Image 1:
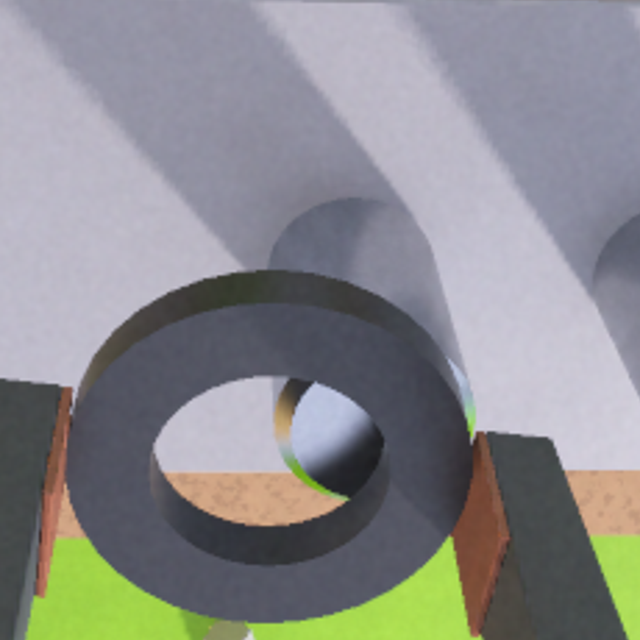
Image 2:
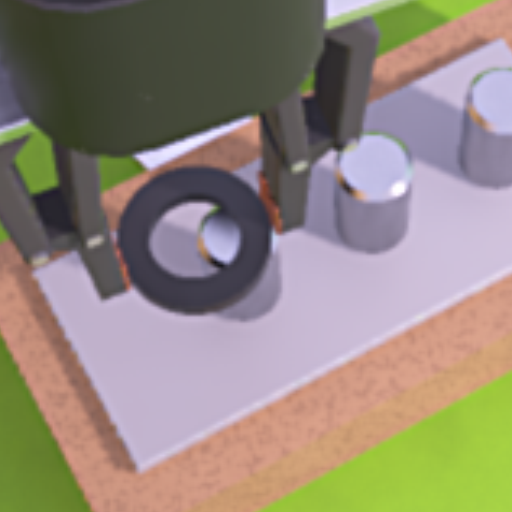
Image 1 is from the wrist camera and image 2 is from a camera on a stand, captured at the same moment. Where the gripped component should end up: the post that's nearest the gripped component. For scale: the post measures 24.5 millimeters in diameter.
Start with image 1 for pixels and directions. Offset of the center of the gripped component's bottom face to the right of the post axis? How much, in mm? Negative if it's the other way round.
-12.6
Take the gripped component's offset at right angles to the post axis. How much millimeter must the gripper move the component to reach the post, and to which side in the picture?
12.6 mm to the right
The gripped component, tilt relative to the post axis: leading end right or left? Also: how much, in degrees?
right, 1°
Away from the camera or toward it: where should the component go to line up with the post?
Away from it
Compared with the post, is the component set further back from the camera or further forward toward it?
Further forward
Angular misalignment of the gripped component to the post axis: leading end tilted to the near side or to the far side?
near side
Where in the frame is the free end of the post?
[376, 431]
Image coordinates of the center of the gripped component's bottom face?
[269, 436]
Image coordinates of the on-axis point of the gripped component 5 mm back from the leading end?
[270, 464]
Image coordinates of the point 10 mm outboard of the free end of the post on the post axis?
[384, 482]
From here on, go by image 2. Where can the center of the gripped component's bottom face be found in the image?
[196, 244]
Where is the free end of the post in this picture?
[237, 233]
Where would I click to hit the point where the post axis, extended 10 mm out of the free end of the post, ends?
[235, 218]
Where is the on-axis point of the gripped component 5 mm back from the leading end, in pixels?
[194, 237]
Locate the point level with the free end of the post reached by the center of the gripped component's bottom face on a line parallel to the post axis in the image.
[196, 248]
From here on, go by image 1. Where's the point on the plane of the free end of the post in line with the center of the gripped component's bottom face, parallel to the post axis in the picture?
[268, 421]
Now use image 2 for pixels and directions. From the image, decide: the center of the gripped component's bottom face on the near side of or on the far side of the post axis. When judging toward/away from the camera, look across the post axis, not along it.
near side
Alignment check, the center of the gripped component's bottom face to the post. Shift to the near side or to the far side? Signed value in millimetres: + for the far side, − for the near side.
2.9
